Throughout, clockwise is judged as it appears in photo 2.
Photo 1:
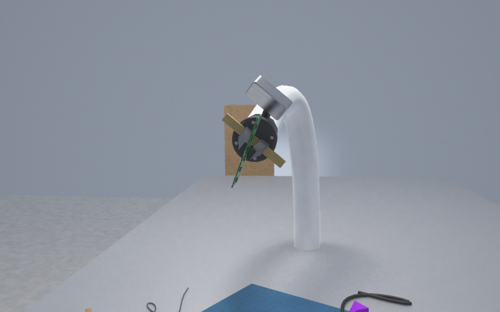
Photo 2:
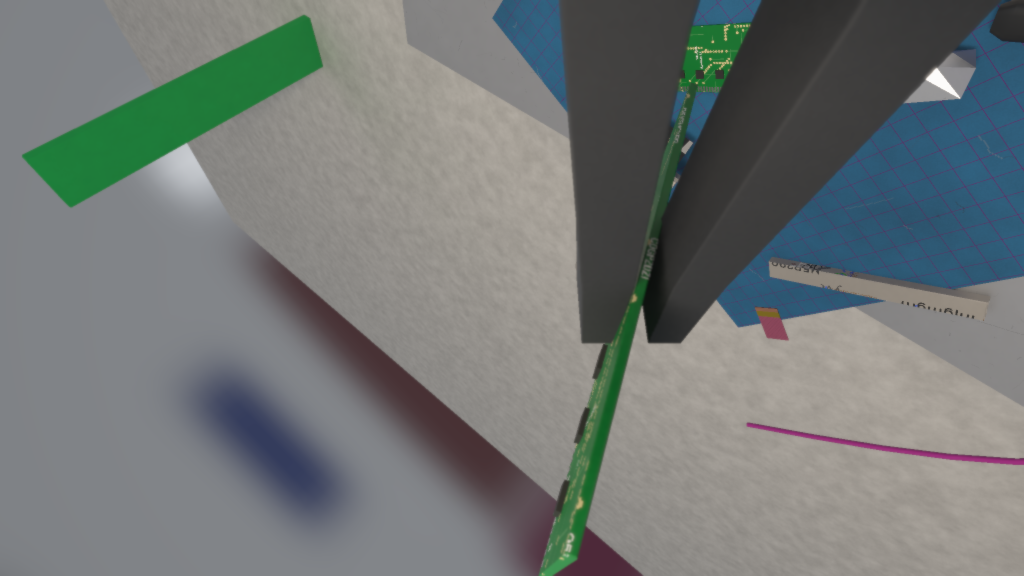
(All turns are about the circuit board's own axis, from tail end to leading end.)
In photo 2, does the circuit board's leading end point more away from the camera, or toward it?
away
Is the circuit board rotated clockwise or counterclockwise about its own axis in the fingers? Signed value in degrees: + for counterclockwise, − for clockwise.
-19
